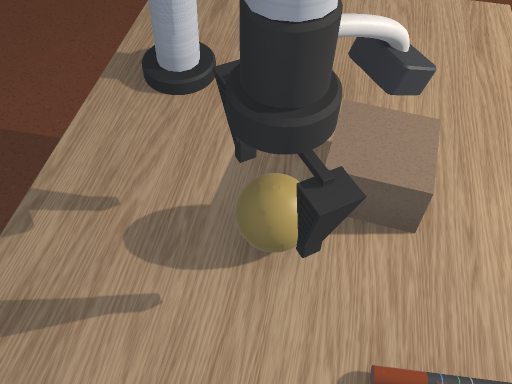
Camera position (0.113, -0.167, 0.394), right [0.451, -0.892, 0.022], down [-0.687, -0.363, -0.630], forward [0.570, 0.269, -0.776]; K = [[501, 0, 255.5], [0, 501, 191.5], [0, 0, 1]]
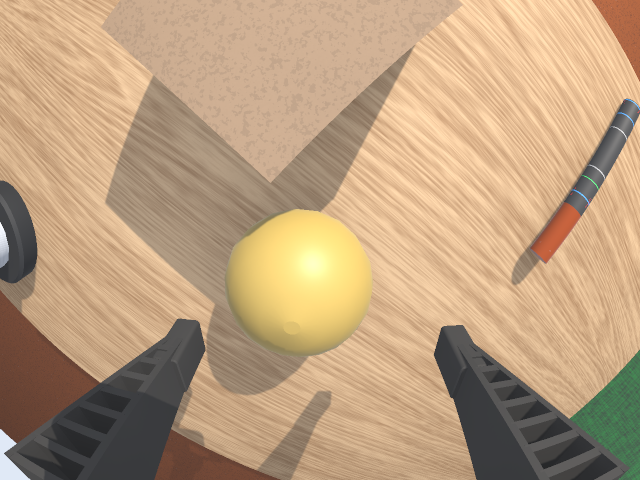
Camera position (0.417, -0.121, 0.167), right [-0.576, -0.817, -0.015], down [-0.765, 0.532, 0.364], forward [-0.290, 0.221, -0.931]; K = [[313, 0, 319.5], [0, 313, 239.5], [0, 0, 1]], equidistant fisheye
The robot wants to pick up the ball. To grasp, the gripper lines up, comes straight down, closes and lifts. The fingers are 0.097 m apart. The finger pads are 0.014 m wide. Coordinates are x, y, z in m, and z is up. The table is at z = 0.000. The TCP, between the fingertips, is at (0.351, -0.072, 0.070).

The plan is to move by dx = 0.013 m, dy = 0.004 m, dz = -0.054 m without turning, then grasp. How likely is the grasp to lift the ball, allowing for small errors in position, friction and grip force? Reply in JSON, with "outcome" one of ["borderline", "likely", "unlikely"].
{"outcome": "likely"}

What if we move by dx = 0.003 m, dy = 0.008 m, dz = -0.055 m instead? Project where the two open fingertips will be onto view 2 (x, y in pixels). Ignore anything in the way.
(222, 277) and (393, 282)

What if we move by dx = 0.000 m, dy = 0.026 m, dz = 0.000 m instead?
(168, 356) and (383, 370)

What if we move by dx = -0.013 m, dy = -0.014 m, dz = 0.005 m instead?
(244, 351) and (479, 349)

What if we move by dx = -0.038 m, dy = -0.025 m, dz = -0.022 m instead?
(307, 337) and (490, 332)

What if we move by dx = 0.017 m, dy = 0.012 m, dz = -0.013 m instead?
(170, 302) and (387, 312)

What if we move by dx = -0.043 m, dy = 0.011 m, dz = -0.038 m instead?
(263, 353) and (429, 353)

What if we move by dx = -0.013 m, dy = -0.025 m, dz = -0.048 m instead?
(282, 276) and (458, 278)

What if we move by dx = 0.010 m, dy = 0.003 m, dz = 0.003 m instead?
(179, 326) and (423, 335)
